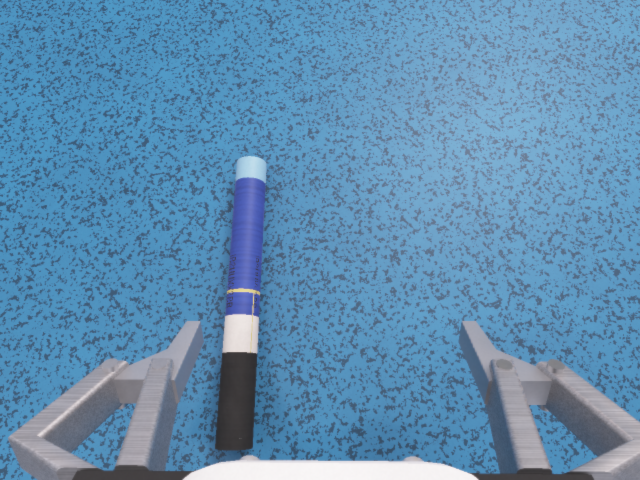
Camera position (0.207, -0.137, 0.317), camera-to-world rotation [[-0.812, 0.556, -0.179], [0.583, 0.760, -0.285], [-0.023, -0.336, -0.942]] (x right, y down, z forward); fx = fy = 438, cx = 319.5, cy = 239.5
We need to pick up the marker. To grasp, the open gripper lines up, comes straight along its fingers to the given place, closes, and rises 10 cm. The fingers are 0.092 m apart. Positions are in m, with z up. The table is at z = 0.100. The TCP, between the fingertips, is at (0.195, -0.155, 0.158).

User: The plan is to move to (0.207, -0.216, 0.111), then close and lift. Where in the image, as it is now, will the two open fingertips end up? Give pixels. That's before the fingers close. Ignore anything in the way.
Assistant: (144, 258) and (329, 258)

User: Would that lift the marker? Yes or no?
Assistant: Yes

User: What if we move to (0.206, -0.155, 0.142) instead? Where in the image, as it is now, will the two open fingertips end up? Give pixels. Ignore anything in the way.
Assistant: (188, 355) and (425, 355)
